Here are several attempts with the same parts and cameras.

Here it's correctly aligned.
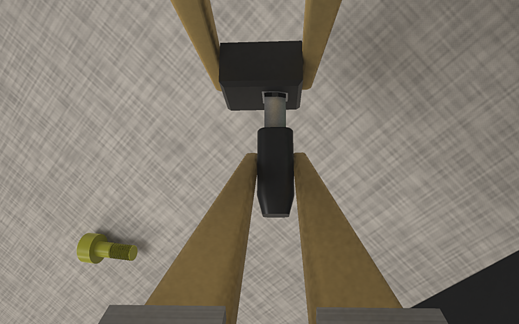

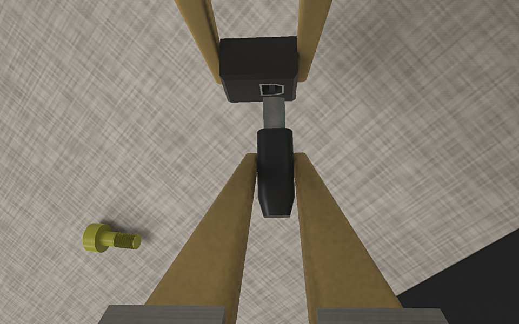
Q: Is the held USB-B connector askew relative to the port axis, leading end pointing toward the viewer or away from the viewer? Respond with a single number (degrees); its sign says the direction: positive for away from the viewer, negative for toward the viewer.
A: -1
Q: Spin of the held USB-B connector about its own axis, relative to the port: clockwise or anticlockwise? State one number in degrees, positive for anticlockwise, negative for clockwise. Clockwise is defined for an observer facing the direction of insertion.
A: 0
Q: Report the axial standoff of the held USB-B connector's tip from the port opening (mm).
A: 8.1

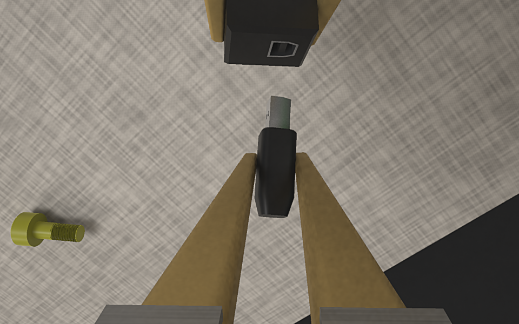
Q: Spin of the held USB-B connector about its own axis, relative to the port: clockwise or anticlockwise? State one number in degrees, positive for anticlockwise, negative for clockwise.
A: -2
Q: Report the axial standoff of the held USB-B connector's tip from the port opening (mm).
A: 12.2

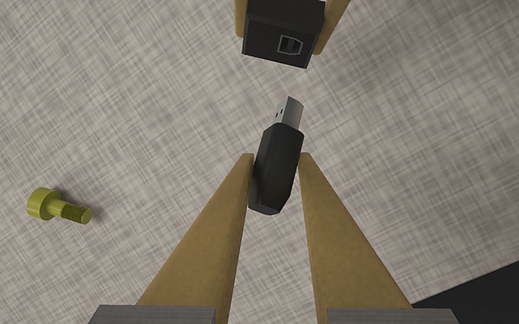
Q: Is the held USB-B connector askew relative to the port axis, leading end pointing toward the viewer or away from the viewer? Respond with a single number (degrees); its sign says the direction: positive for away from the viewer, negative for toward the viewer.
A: -2
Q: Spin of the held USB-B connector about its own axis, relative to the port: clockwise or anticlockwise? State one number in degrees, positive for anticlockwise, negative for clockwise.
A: -20
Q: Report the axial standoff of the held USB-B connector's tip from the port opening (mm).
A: 25.6

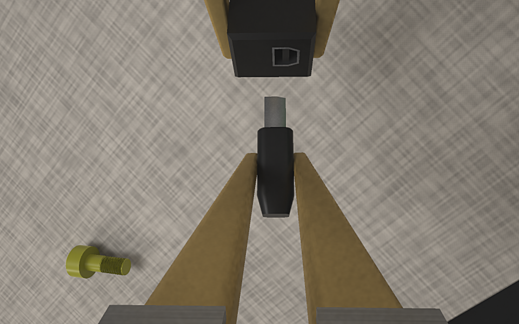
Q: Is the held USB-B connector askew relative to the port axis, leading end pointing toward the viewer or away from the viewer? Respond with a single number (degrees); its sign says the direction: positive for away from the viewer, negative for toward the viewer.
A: -8
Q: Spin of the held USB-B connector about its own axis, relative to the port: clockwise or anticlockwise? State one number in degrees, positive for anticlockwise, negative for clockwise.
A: 0
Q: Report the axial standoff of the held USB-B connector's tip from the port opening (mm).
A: 9.8
